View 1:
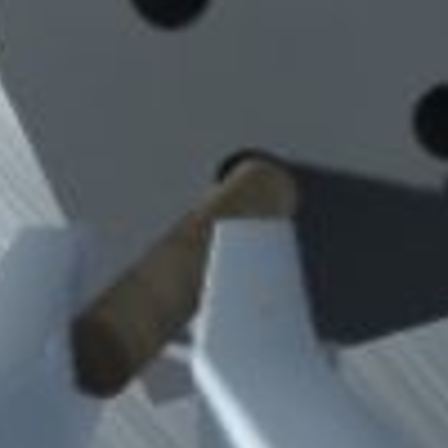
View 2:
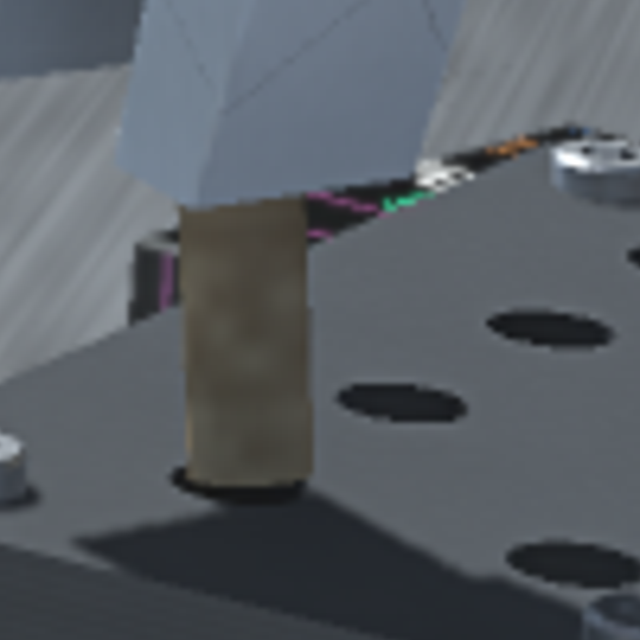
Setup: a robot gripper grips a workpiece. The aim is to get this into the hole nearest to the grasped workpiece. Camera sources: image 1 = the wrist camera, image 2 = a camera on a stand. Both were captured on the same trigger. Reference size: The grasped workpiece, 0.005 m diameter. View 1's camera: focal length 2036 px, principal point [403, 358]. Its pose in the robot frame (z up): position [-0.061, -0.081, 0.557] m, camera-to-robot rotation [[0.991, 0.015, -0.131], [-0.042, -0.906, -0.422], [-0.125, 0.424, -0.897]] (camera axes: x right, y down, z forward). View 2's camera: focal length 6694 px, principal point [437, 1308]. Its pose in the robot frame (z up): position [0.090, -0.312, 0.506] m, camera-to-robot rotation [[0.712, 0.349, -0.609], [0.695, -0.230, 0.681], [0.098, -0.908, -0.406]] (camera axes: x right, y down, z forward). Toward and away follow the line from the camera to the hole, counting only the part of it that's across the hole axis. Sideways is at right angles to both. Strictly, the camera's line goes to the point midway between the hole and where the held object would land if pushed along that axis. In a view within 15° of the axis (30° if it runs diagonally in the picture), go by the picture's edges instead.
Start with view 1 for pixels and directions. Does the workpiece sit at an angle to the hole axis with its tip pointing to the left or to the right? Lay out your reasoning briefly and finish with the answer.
Tip at [262, 193]
20 mm back along its center line: [146, 307]
If it were straight, that would be at [200, 309]
The difference has a component of 49.0 px to the left
At about 16.65 px/mm, that's 49.0 / 16.65 = 2.9 mm
Its rear end leans asin(2.9 / 20) = 8° that way, so its tip points to the right
Answer: right

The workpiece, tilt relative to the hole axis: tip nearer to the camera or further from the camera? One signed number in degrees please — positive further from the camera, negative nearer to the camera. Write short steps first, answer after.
Tip at [262, 193]
20 mm back along its center line: [146, 307]
If it were straight, that would be at [200, 309]
The difference has a component of 26.6 px further from the camera
At about 14.69 px/mm, that's 26.6 / 14.69 = 1.8 mm
Its rear end leans asin(1.8 / 20) = 5° that way, so its tip points nearer to the camera
Answer: -5
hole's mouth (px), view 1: [254, 188]
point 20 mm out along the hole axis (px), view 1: [191, 303]
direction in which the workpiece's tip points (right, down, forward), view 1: [0.29, -0.42, 0.86]
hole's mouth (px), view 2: [240, 483]
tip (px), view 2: [251, 474]
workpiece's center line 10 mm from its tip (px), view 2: [241, 221]
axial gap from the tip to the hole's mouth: 0.6 mm
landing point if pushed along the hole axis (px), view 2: [250, 488]
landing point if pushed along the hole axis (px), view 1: [264, 190]
